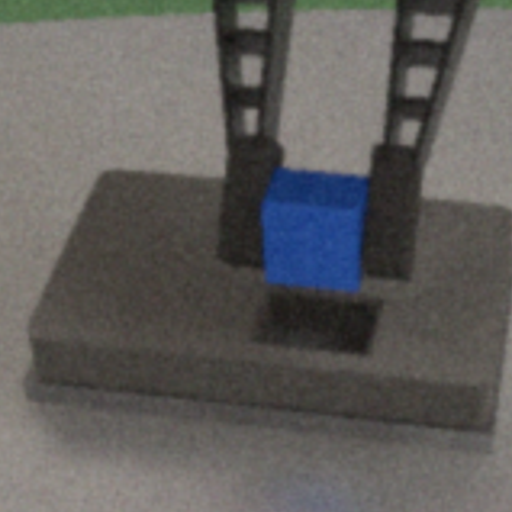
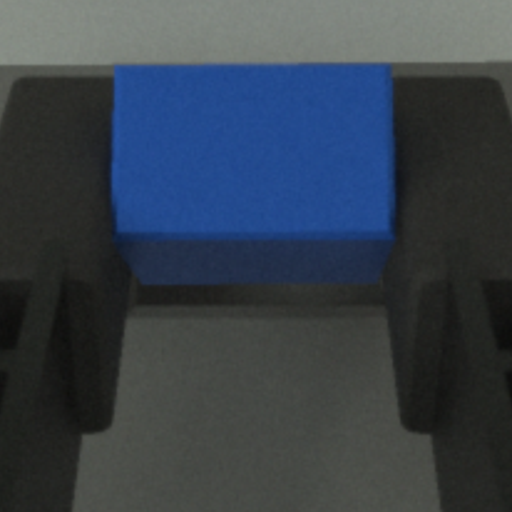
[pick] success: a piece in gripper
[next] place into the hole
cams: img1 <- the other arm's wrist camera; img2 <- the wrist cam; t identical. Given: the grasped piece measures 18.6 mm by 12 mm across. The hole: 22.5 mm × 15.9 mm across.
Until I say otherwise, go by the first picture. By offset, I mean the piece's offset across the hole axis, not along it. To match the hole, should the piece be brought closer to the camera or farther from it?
Closer
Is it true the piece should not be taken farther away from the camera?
Yes
